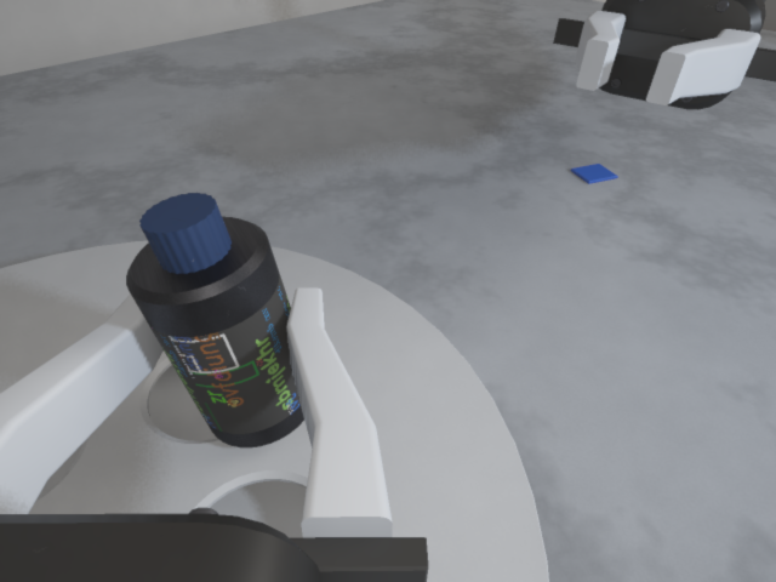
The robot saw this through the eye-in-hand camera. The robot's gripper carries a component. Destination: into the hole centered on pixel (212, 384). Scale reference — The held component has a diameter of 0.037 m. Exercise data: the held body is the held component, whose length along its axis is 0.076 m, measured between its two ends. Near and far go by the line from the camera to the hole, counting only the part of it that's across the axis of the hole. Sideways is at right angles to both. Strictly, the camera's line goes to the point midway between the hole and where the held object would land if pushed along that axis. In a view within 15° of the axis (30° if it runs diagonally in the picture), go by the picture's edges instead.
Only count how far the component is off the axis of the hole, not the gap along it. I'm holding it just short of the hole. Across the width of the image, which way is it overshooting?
To the right.
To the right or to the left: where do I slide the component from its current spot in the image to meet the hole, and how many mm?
To the left, 14.4 mm
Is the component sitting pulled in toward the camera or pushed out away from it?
Pulled in toward the camera, 17.4 mm.
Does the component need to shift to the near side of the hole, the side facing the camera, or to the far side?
far
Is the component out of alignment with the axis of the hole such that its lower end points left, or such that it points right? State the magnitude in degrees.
right, 6°
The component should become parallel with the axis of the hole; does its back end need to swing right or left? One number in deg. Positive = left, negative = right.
-6
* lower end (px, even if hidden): (263, 403)
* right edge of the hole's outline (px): (274, 365)
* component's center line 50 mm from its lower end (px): (214, 292)
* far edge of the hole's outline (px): (202, 343)
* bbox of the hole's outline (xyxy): [146, 339, 275, 438]
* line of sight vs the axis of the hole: 43°
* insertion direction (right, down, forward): [-0.01, 0.76, 0.64]
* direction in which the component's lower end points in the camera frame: [0.11, 0.75, 0.65]
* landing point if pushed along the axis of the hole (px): (264, 407)
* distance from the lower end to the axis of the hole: 22.6 mm
